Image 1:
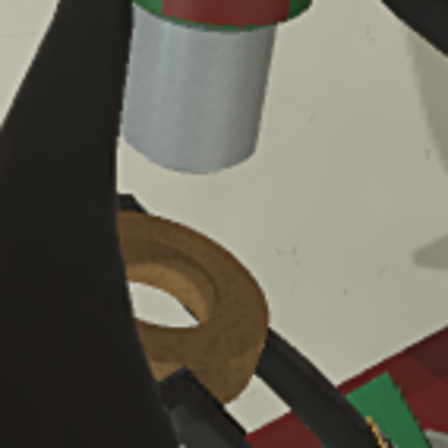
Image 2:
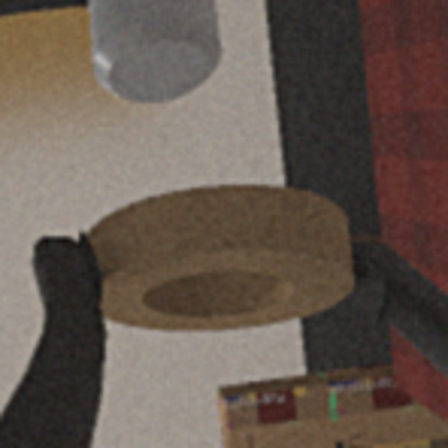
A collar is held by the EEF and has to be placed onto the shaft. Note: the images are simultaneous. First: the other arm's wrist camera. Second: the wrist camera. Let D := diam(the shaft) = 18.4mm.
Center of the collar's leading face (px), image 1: (155, 280)
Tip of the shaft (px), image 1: (184, 143)
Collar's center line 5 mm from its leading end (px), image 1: (147, 307)
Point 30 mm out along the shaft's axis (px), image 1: (159, 321)
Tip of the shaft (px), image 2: (157, 73)
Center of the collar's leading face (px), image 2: (211, 236)
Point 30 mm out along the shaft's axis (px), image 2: (174, 257)
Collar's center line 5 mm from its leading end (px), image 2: (214, 271)
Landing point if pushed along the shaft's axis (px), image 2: (193, 73)
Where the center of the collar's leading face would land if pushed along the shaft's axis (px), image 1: (177, 122)
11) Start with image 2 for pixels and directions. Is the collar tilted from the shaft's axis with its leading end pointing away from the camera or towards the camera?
Towards
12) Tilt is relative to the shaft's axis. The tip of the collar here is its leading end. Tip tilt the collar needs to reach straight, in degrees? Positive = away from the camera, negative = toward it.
+7°
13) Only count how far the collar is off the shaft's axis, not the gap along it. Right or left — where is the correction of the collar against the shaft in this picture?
Left
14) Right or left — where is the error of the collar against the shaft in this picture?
Right
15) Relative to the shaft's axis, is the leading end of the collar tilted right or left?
Right
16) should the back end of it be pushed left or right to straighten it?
right
